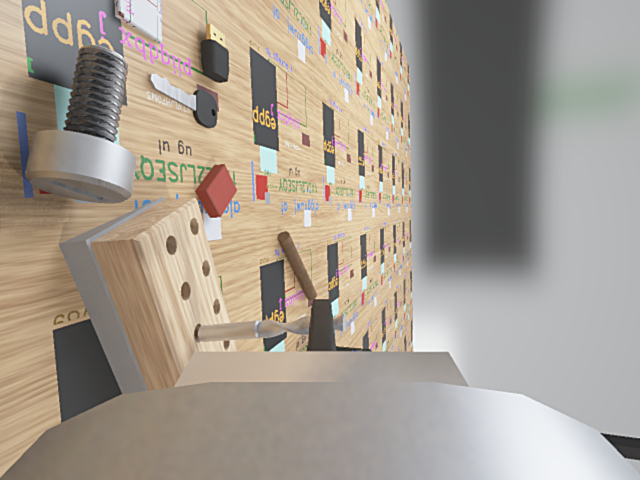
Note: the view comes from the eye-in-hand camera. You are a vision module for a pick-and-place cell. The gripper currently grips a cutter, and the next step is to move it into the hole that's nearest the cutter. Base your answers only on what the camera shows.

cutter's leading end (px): (202, 333)
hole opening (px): (198, 333)
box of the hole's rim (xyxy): [194, 324, 203, 342]
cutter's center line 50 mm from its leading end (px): (302, 325)
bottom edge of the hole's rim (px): (198, 342)
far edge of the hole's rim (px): (203, 332)
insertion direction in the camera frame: [-0.98, 0.07, 0.18]
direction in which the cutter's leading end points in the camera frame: [-0.91, 0.15, 0.39]
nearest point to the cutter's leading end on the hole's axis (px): (203, 332)
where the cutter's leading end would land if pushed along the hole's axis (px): (198, 333)
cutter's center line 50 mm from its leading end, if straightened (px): (312, 330)

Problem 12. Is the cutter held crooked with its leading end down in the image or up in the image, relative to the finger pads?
down

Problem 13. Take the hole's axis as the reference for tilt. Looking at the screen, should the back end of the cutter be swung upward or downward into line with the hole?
downward

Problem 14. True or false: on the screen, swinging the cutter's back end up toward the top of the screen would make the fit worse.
True

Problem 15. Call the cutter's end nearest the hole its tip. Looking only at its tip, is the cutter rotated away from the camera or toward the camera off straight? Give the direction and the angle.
Away from the camera, 13°
